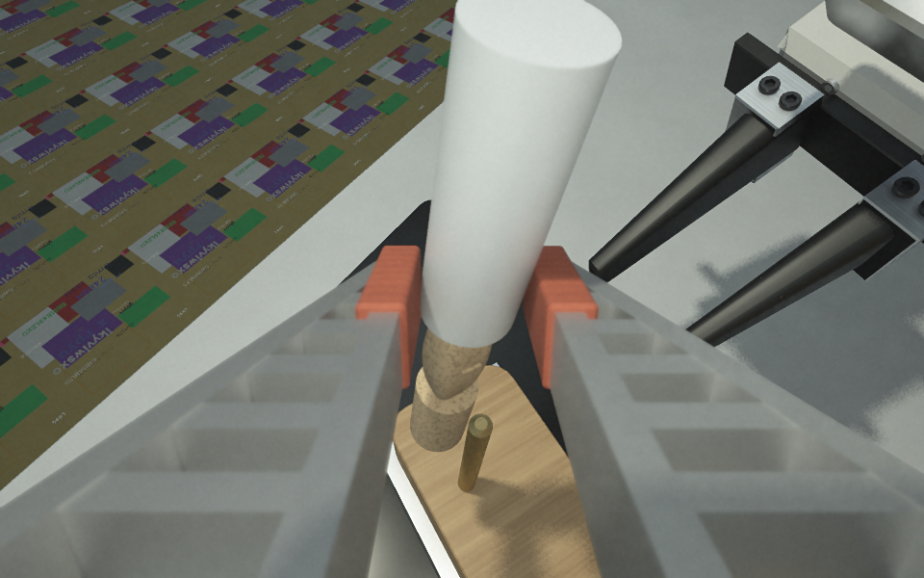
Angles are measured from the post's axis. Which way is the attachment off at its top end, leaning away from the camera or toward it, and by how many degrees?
Away from the camera, 5°
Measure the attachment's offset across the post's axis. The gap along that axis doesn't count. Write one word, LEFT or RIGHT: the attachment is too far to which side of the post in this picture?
LEFT
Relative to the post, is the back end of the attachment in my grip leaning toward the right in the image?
Yes
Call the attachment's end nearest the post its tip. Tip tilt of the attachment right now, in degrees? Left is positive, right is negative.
+4°
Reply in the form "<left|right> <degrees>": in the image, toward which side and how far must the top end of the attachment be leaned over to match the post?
left 4
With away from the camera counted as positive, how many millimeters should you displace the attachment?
5 mm
